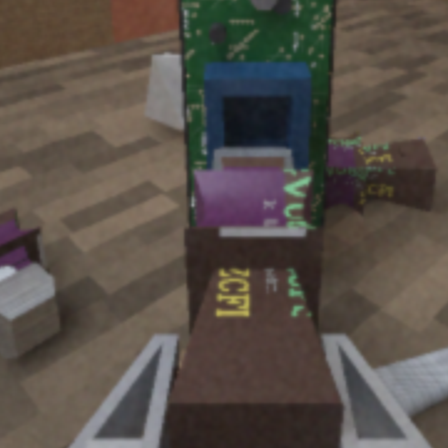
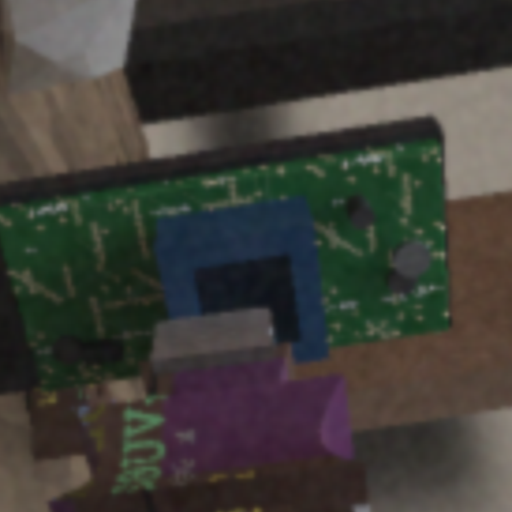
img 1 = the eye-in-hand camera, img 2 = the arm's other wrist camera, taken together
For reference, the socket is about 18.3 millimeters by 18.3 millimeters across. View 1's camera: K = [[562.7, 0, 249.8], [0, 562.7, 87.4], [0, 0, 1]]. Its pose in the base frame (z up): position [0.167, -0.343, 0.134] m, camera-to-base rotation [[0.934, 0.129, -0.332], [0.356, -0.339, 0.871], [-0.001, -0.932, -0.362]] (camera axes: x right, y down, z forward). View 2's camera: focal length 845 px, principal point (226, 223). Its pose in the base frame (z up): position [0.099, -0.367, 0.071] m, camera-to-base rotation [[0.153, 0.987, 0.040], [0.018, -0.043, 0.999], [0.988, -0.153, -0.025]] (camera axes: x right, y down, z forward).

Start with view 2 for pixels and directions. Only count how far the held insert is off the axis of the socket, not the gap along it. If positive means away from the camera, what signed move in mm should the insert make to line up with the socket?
+2 mm

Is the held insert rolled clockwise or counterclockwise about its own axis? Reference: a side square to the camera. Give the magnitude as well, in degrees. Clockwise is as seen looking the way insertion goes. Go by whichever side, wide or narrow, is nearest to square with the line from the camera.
9° counterclockwise

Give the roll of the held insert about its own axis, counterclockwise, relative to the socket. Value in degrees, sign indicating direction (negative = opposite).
0

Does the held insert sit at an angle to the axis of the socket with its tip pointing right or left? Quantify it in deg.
2° right

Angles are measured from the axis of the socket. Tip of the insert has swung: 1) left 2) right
2
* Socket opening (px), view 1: (257, 127)
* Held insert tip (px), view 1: (252, 171)
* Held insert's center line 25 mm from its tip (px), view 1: (253, 236)
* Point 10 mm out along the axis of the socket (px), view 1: (259, 144)
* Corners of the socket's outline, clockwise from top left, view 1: (222, 96), (292, 95), (290, 157), (224, 158)
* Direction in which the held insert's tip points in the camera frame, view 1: [0.00, -0.40, 0.92]
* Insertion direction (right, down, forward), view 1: [-0.03, -0.36, 0.93]
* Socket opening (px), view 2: (245, 306)
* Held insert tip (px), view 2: (221, 349)
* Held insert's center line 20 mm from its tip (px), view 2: (220, 425)
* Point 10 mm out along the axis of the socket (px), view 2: (249, 336)
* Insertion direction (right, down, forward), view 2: [-0.04, -0.42, 0.91]
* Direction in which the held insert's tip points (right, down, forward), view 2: [0.00, -0.40, 0.92]
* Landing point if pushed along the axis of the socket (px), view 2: (218, 301)
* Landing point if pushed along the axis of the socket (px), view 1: (250, 143)
